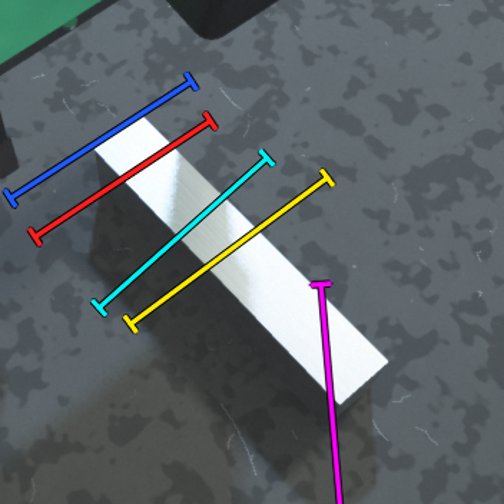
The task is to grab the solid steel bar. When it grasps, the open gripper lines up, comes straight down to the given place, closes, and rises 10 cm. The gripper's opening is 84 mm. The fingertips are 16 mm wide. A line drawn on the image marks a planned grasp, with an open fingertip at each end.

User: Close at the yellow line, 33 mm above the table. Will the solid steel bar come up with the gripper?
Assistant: No.
